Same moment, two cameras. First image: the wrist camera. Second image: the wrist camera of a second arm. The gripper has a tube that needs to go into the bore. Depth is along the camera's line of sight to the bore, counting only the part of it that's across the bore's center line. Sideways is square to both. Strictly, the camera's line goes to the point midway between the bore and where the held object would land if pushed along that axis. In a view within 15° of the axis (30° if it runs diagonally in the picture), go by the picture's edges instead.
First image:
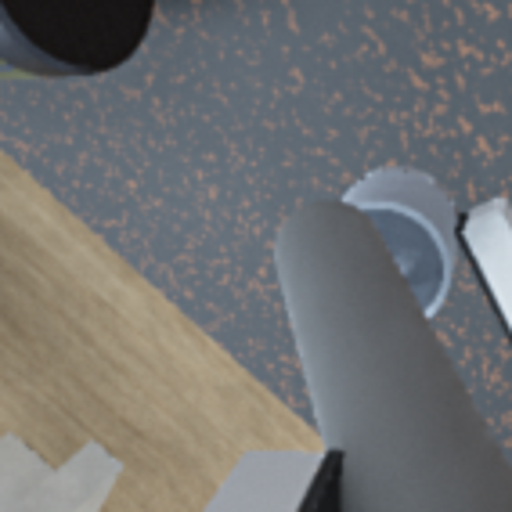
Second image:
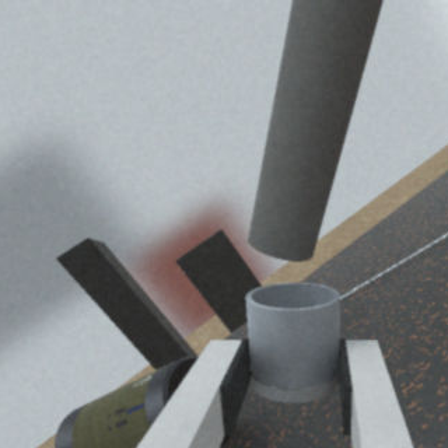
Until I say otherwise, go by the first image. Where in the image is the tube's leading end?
[329, 252]

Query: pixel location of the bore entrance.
[382, 268]

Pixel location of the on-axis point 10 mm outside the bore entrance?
[376, 283]

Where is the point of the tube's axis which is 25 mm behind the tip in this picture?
[345, 294]

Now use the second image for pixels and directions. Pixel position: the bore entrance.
[293, 295]

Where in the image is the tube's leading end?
[281, 246]

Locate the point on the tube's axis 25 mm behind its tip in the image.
[298, 171]

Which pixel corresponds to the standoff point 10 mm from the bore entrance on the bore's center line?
[292, 264]

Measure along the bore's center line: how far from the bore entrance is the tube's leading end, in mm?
13.7 mm

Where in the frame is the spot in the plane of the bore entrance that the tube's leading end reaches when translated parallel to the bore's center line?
[282, 285]

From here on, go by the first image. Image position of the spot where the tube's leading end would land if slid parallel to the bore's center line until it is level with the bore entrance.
[340, 233]

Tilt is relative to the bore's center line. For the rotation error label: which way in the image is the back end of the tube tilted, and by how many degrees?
Right, 15.8°

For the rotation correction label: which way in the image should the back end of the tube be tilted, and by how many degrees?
Left, 15.8°

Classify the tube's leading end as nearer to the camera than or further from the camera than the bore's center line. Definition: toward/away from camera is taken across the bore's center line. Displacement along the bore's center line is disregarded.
Nearer

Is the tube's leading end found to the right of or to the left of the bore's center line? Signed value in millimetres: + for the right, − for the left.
-11.7

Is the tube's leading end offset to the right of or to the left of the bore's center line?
Left
